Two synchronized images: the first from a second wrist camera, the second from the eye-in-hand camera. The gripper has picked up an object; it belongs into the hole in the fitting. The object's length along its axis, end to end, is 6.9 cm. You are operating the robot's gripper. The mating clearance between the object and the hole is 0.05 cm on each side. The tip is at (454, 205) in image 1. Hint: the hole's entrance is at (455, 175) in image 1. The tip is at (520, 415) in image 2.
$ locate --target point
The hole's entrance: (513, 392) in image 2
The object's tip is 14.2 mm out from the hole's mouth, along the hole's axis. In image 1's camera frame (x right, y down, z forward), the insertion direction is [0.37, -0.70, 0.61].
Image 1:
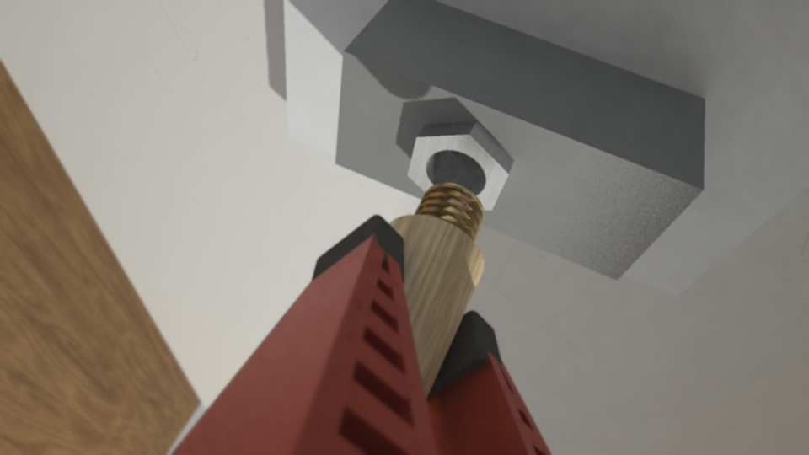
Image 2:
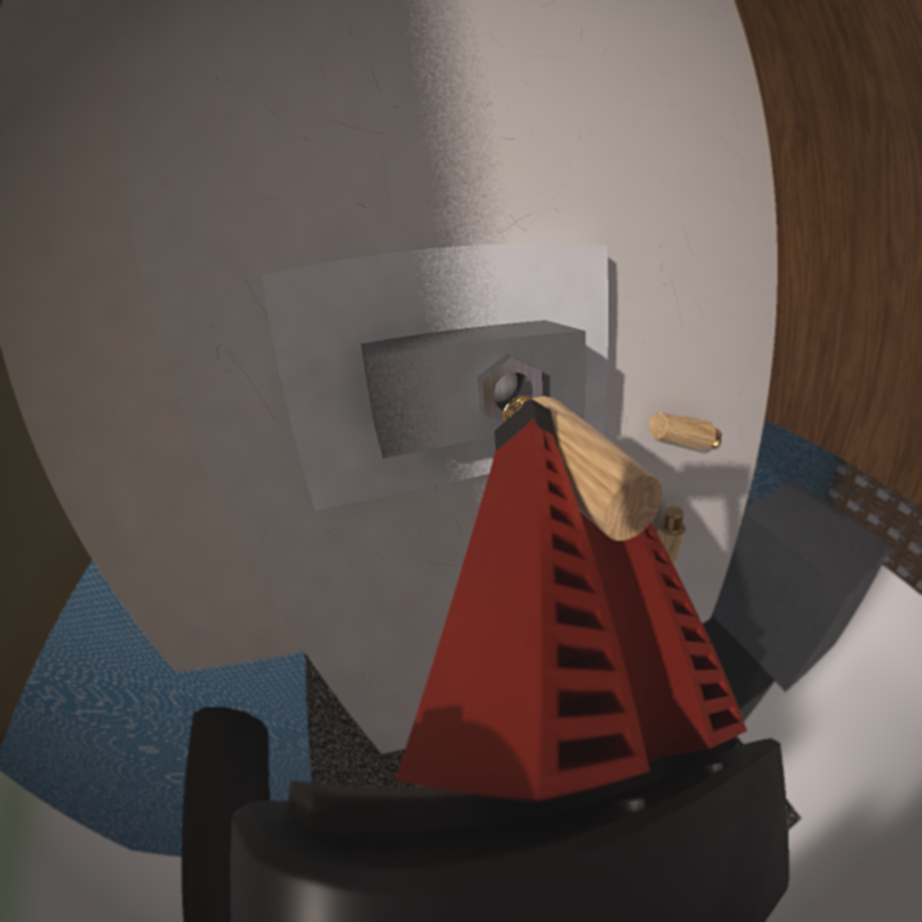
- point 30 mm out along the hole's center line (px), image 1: (415, 257)
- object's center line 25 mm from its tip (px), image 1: (418, 284)
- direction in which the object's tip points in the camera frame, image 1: [0.37, -0.70, 0.61]
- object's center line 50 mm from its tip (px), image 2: (593, 474)
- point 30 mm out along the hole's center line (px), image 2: (548, 416)
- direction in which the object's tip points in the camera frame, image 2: [-0.28, -0.41, 0.87]
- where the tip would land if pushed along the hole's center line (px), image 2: (506, 404)
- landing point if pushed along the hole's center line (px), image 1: (470, 168)

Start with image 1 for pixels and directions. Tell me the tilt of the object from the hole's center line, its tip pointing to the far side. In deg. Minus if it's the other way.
0

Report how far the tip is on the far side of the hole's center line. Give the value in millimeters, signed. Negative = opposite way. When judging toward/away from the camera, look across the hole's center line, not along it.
-4.5

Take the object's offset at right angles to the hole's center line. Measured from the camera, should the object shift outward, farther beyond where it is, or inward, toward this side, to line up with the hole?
Outward

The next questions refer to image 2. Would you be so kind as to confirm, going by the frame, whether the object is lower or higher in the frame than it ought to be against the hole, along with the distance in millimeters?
Lower, 4.6 mm

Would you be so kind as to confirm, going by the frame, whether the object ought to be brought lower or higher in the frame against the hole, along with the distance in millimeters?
Higher, 4.6 mm
